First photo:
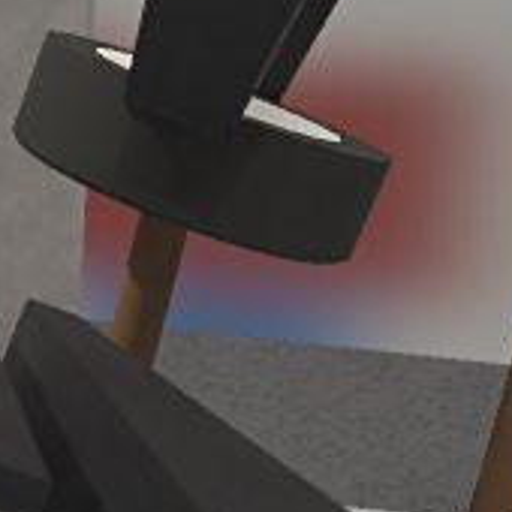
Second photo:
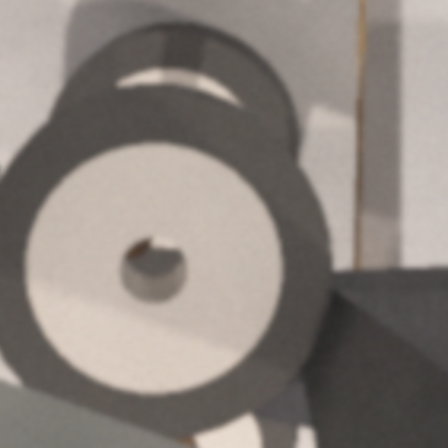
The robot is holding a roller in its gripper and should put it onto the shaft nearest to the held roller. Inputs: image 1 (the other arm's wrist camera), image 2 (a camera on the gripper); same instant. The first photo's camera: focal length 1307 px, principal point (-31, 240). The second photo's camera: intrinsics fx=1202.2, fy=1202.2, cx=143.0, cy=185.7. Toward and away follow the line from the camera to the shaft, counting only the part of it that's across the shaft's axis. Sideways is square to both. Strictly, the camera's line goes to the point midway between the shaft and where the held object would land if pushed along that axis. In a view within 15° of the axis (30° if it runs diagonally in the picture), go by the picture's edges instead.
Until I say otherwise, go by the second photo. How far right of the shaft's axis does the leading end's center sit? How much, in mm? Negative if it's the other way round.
+4.0

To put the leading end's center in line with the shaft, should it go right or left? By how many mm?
left, 4.0 mm

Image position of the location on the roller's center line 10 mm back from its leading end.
(153, 262)

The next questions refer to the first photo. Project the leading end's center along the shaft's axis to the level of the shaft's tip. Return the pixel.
(170, 222)

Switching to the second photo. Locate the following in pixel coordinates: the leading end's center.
(153, 246)

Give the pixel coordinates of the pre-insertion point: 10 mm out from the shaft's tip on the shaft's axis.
(117, 257)

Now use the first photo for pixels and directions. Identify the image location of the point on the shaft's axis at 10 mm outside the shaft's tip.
(182, 149)

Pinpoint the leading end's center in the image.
(177, 193)

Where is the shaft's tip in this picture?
(164, 219)

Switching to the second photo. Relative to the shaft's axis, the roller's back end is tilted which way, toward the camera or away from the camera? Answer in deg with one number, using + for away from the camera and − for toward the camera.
-8

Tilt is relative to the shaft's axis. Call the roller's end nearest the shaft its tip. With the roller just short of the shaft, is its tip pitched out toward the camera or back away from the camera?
Back away from the camera

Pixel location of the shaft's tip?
(128, 236)

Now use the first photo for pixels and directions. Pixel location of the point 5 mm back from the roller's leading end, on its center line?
(191, 159)

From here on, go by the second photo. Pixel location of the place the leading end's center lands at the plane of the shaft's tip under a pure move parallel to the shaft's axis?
(157, 238)

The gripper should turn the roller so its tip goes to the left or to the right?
So the tip goes to the right.

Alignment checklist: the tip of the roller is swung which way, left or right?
left

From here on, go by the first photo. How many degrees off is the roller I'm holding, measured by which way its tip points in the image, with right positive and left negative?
-7°

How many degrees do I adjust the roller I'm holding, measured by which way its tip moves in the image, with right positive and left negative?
7°
